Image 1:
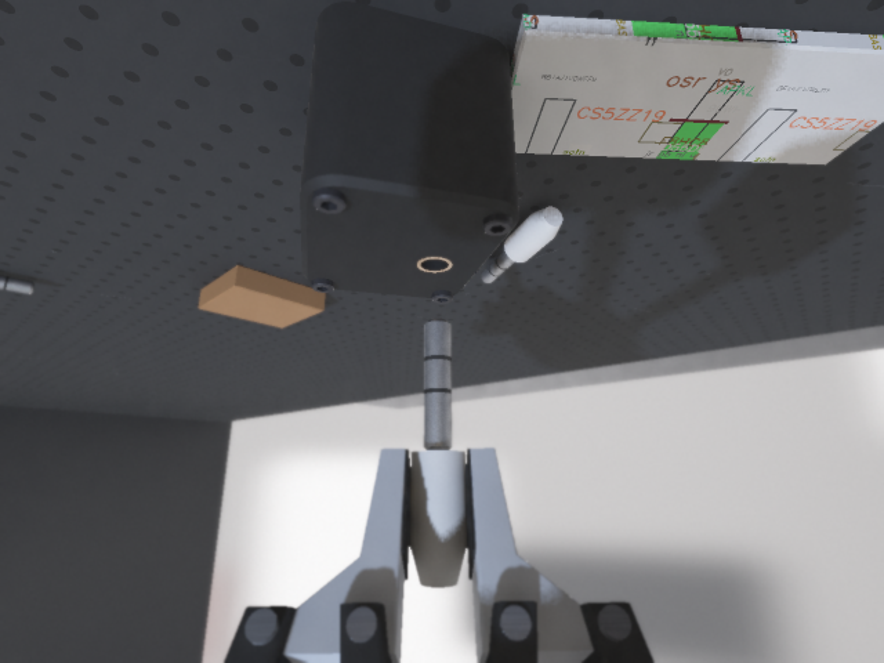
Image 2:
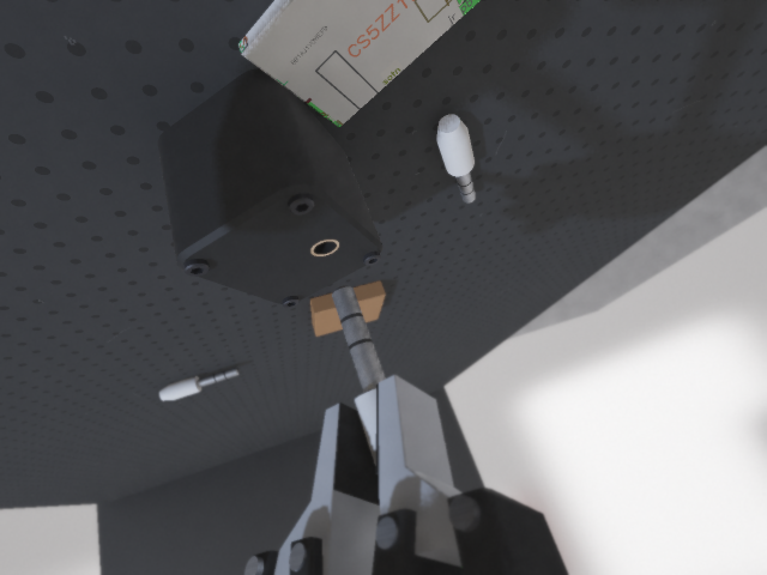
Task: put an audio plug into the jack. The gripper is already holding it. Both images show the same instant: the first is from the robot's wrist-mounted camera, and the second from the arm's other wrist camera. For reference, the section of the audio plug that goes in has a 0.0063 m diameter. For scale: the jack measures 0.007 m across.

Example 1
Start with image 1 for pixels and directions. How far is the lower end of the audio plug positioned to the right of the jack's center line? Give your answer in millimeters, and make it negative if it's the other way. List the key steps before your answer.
Tip at (437, 321), jack at (434, 264)
Gap along the axis ≈ 14.5 mm
Pushed straight in, it lands at (437, 265)
Its miss has a component of 2.7 px to the right
Scale that way ≈ 4.05 px/mm
Offset = 2.7 / 4.05 = 0.7 mm
=> 0.7
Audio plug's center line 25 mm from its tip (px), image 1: (437, 428)
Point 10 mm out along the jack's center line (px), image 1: (434, 303)
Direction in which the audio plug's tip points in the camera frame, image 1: [-0.01, -0.96, 0.29]
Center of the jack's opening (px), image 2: (325, 248)
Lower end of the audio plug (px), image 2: (341, 289)
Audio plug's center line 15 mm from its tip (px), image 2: (358, 338)
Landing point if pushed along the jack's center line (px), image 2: (327, 247)
